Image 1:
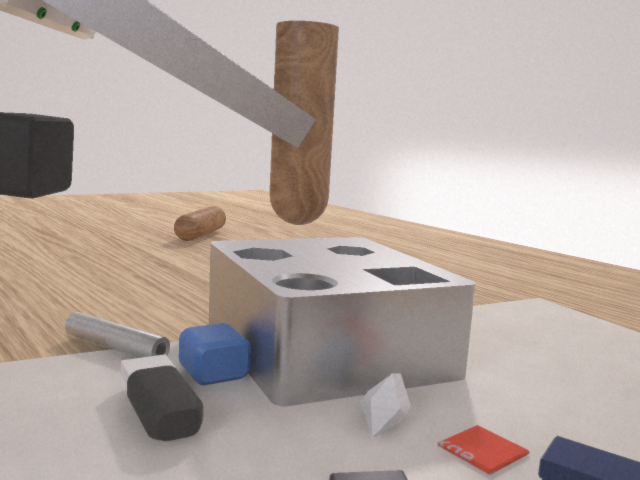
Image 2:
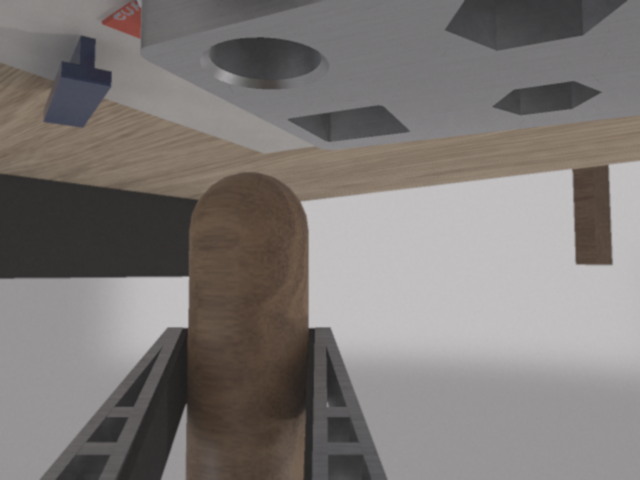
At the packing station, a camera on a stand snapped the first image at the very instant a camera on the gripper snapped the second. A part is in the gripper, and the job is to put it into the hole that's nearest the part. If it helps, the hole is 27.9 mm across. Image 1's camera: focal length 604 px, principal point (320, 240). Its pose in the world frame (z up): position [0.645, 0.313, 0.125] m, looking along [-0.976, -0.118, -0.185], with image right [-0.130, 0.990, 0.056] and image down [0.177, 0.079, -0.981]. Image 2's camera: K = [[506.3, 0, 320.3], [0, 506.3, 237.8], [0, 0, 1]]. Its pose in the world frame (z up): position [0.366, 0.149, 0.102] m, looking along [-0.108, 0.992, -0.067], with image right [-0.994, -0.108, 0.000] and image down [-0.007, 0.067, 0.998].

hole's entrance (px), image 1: (304, 281)
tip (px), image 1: (297, 224)
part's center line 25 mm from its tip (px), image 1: (300, 170)
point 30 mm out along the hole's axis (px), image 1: (308, 219)
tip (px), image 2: (250, 174)
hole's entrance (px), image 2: (265, 66)
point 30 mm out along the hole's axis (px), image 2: (264, 185)
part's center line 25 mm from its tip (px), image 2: (249, 279)
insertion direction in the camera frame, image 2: [0.00, -1.00, 0.07]
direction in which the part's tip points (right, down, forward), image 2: [0.00, -1.00, 0.07]
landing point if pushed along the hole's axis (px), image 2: (251, 58)
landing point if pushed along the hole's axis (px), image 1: (294, 282)
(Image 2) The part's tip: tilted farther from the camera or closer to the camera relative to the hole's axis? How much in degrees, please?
0°
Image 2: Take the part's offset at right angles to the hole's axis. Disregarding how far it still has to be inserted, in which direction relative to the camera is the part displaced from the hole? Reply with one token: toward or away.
toward
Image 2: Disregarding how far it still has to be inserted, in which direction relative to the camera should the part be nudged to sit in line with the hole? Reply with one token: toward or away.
away
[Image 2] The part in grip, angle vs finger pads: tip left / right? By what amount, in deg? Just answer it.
0°
